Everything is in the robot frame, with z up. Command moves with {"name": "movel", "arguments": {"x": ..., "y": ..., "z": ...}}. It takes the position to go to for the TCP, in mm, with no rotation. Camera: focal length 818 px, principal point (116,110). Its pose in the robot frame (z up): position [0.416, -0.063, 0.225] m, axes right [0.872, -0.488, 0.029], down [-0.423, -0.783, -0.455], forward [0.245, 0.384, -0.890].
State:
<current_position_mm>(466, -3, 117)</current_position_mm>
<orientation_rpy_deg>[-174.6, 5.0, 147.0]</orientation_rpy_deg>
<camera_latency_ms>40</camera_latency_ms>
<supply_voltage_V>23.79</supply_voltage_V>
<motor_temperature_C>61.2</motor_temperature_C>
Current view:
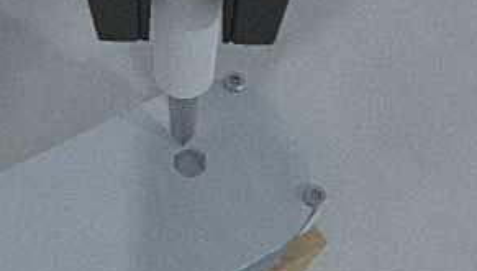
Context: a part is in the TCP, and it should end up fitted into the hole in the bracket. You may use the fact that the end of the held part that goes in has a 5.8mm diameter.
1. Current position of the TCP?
(466, -3, 117)
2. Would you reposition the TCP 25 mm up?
{"name": "movel", "arguments": {"x": 466, "y": -3, "z": 142}}
